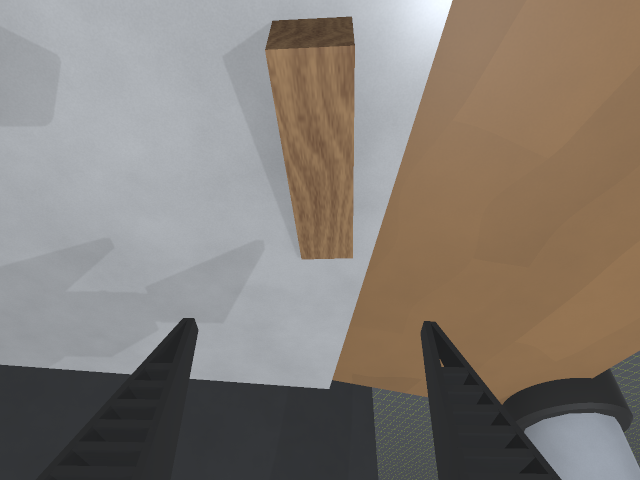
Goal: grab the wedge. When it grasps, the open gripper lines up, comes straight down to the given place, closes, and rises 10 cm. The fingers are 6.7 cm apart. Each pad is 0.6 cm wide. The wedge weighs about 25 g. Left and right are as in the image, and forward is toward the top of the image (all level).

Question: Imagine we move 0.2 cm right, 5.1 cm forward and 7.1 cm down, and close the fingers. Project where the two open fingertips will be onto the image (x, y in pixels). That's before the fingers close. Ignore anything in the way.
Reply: (215, 52) and (421, 53)

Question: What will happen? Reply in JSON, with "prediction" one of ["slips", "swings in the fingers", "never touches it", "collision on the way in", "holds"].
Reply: {"prediction": "holds"}
